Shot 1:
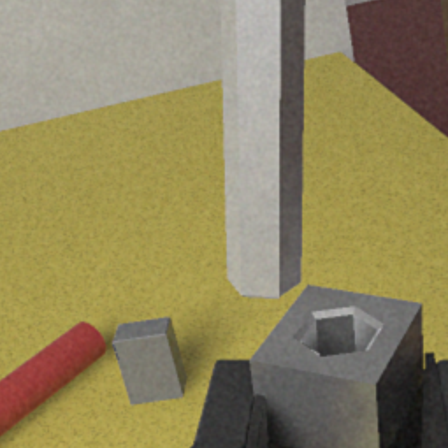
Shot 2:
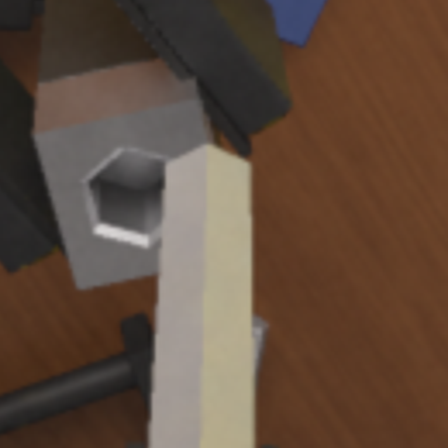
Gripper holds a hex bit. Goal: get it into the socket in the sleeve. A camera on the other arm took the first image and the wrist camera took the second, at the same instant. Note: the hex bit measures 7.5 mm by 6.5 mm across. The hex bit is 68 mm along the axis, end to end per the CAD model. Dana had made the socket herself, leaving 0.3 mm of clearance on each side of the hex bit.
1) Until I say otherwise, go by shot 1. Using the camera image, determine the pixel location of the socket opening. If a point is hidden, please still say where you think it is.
(338, 330)
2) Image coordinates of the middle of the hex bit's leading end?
(264, 283)
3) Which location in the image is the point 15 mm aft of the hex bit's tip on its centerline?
(263, 145)
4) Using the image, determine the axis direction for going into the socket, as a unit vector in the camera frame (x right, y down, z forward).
[0.06, 0.88, 0.47]
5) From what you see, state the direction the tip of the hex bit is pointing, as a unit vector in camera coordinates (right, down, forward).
[-0.03, 0.90, 0.44]
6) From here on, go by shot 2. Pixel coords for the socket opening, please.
(136, 196)
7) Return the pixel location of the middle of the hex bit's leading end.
(208, 182)
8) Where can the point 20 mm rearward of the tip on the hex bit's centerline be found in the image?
(205, 330)
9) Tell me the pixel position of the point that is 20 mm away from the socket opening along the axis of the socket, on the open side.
(138, 319)
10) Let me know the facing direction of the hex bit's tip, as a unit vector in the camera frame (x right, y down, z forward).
[0.01, -0.53, 0.85]
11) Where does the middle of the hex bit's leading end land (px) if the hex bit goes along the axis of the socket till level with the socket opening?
(204, 146)
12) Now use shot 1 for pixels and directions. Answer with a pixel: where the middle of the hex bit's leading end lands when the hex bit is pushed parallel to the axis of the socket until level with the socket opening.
(270, 336)
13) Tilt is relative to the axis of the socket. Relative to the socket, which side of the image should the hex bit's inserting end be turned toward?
Right
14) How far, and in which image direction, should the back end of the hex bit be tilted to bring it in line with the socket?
5.4° to the left
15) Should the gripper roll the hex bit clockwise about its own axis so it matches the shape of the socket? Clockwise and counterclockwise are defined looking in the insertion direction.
no
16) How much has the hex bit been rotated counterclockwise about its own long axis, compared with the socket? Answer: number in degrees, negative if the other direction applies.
-11.3
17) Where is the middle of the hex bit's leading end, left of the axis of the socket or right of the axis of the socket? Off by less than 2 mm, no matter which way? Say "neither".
left
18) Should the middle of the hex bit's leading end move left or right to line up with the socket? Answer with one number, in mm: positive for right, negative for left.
7
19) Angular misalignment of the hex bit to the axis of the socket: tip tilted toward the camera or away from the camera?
toward
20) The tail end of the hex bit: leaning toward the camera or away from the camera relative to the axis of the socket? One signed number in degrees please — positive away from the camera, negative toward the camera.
1.6
